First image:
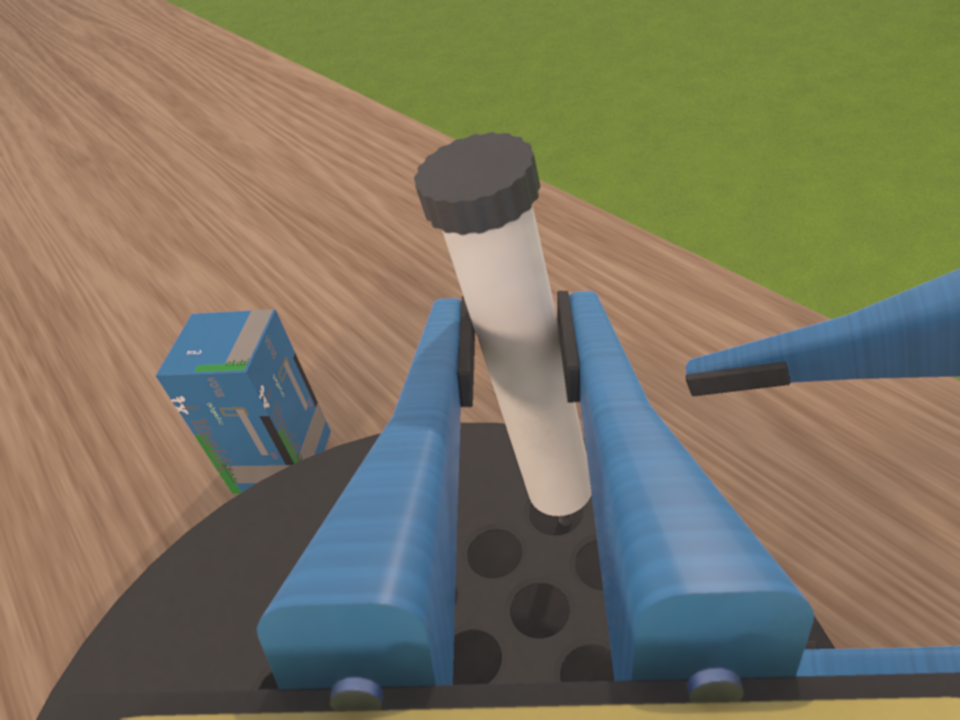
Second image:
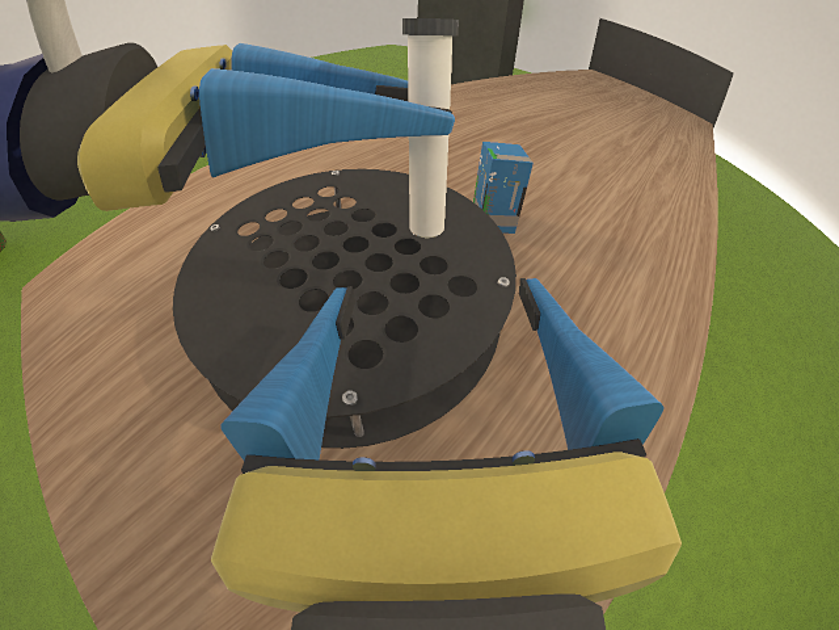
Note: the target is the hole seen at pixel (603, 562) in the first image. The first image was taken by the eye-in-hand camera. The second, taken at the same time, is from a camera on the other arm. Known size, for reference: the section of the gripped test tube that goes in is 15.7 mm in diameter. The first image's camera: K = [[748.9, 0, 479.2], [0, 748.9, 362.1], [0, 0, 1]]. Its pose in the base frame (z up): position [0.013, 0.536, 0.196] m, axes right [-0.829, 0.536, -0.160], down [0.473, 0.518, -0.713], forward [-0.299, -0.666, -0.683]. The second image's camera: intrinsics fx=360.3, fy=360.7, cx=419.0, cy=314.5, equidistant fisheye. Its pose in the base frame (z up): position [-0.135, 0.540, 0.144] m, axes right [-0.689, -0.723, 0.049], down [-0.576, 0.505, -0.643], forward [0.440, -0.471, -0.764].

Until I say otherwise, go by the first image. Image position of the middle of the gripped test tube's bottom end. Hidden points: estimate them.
(560, 490)

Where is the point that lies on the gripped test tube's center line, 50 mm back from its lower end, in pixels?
(522, 347)

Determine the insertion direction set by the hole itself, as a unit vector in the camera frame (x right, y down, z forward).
[0.16, 0.71, 0.68]

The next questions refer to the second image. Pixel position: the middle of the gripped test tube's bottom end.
(426, 229)

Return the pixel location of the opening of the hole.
(434, 305)

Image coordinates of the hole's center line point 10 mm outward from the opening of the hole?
(435, 291)

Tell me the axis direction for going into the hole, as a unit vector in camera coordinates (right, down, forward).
[-0.05, 0.64, 0.76]

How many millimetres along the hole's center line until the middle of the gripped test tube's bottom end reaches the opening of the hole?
42.8 mm

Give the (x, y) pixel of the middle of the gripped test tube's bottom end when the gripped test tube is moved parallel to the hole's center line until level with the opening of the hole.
(421, 293)

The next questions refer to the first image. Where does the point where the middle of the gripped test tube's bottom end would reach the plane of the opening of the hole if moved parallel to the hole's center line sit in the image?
(574, 580)

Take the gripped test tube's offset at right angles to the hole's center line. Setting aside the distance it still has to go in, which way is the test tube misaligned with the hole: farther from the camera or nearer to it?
Nearer

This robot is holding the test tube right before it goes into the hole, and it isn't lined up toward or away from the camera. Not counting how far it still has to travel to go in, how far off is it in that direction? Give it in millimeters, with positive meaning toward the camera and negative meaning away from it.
+4.8 mm

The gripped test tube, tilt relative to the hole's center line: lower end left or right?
Right

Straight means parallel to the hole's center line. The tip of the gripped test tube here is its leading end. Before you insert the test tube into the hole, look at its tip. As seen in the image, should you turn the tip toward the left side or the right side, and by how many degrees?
The left side, 4 degrees

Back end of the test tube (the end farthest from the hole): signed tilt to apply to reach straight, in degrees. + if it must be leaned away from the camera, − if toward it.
2°

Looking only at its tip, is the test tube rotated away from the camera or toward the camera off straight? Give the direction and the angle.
Away from the camera, 2°

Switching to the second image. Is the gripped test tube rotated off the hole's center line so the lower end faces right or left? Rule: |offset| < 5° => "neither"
neither

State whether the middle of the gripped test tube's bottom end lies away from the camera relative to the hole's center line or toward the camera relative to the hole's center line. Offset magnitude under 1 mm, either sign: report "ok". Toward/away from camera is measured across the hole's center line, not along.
Away
